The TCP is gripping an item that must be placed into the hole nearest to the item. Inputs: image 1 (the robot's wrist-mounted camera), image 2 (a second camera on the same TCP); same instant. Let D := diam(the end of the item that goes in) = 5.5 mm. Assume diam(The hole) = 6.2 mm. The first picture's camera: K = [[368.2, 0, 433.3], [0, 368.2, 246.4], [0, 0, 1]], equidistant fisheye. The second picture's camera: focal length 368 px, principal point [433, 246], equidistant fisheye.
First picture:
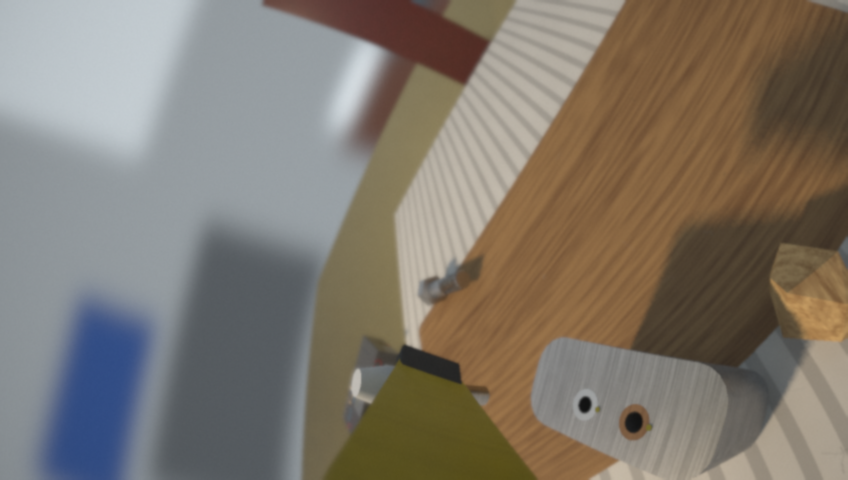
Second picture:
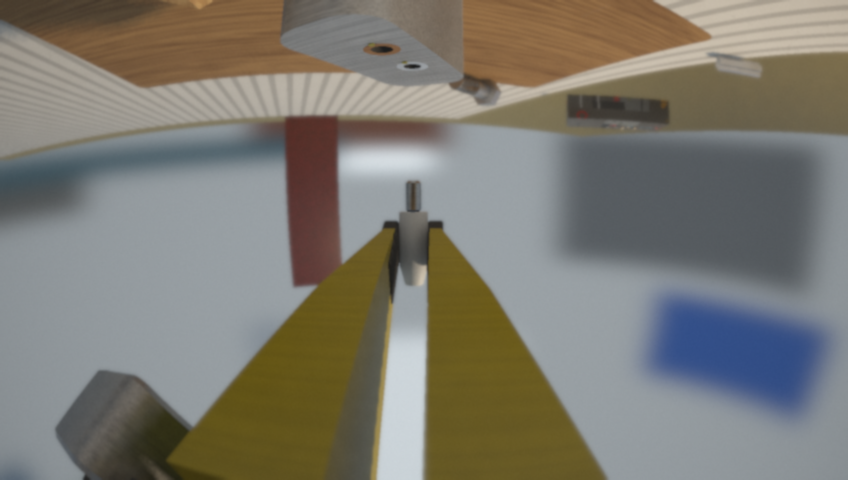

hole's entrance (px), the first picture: [585, 404]
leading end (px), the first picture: [485, 395]
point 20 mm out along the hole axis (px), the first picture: [543, 403]
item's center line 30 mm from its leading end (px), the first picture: [383, 386]
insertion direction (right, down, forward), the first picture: [0.88, 0.28, 0.38]
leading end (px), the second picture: [413, 180]
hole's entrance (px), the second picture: [412, 66]
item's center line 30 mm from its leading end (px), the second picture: [413, 265]
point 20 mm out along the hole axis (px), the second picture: [412, 121]
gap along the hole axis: 40.6 mm
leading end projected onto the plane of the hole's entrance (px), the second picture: [413, 67]
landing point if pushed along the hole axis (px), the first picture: [581, 401]

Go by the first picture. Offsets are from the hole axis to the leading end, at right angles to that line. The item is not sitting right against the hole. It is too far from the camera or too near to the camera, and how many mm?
Too far from the camera, by 1.8 mm.

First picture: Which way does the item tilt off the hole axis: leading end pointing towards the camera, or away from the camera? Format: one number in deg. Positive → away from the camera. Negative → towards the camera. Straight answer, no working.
2

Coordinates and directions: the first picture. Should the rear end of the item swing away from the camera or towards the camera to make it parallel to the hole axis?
away

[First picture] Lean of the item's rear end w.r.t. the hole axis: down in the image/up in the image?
down

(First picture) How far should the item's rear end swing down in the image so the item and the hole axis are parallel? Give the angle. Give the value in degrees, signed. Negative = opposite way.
-2
